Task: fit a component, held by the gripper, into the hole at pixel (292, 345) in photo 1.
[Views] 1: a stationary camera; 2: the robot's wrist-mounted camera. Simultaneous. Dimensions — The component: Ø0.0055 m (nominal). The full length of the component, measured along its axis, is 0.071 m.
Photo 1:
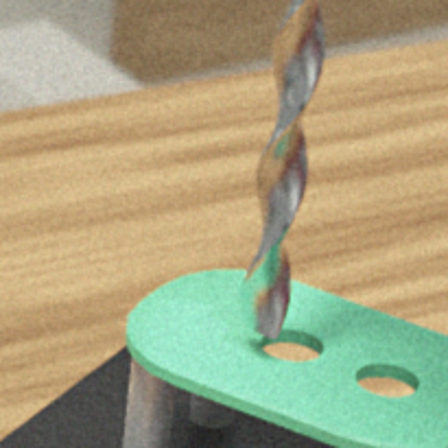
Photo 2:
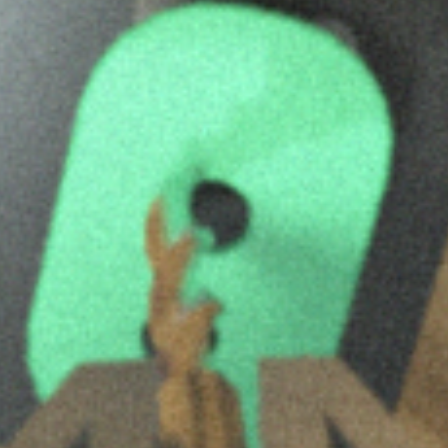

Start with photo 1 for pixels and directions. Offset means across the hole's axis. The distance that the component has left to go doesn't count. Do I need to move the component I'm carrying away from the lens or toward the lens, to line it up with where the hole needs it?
I need to move it away from the lens.
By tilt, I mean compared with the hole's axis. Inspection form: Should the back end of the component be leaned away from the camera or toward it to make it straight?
The back end should be leaned 3° toward the camera.
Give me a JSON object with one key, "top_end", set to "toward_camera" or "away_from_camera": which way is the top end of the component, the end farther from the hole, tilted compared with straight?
{"top_end": "away_from_camera"}
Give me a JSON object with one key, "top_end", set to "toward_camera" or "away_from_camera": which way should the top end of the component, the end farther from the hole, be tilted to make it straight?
{"top_end": "toward_camera"}
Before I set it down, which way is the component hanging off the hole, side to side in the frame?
Left
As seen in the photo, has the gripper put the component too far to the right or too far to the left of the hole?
It has put it too far to the left.
